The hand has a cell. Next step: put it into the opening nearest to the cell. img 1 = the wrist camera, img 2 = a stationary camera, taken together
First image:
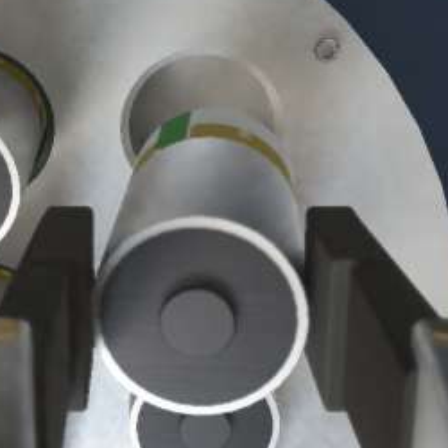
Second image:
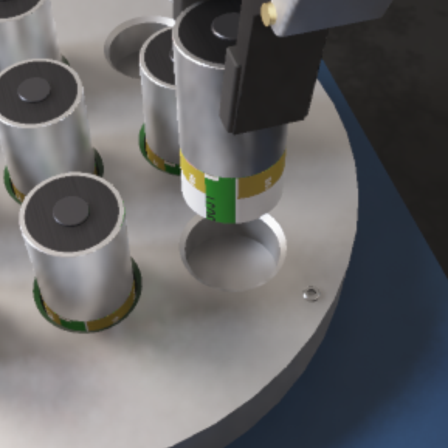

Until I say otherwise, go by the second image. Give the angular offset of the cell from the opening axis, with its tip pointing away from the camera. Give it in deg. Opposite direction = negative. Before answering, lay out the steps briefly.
Tip at (232, 186)
50 mm back along its center line: (233, 62)
If it were straight, that would be at (238, 73)
The difference has a component of 12.0 px further from the camera
At about 2.58 px/mm, that's 12.0 / 2.58 = 4.7 mm
Its back end leans asin(4.7 / 50) = 5° that way, so its tip points nearer to the camera
Final answer: -5

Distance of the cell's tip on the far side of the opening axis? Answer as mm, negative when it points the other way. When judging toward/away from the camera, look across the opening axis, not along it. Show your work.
The second image: tip at (232, 186), opening at (232, 246)
The first image: tip at (213, 185), opening at (202, 129)
Let g be the gap along the axis, d the offset away from the second image's camera, and s the offset to the right in the second image
s ≈ -1.2 mm
In the second image it looks 19.5 mm out along the axis: 0.56 g + 0.83 d = 19.5
In the first image it looks 11.8 mm out along the axis: 0.29 g - 0.53 d - 0.8 s = 11.8
Solving: g = 36.0 mm, d = -0.8 mm
Final answer: -0.8
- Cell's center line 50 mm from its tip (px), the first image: (201, 288)
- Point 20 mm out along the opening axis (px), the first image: (206, 154)
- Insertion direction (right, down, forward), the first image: [0.00, -0.35, 0.94]
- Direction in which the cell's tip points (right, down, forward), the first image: [0.10, -0.35, 0.93]
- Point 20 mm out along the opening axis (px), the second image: (234, 213)
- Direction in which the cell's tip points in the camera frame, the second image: [0.06, 0.60, 0.80]
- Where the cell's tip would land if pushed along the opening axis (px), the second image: (229, 248)
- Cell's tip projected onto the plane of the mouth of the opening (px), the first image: (203, 135)

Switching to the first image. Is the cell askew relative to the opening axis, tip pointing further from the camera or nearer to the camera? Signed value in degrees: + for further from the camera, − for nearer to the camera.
1

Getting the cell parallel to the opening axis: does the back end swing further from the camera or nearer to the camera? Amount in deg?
Further, 1 deg
